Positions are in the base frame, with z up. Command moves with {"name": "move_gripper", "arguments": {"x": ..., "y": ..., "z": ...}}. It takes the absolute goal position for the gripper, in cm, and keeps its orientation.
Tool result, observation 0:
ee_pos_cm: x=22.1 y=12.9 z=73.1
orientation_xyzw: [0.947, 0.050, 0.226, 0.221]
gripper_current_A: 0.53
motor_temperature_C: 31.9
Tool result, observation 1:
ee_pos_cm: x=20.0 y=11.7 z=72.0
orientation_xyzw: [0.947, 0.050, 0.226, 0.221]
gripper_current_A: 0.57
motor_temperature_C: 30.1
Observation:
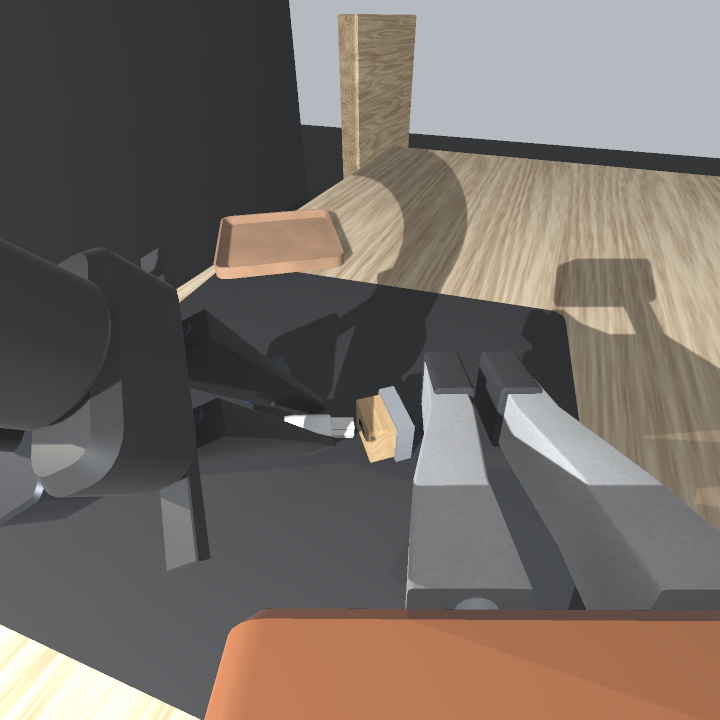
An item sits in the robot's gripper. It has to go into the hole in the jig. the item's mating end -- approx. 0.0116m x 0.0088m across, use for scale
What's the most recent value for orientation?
[0.947, 0.050, 0.226, 0.221]

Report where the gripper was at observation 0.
x=22.1 y=12.9 z=73.1
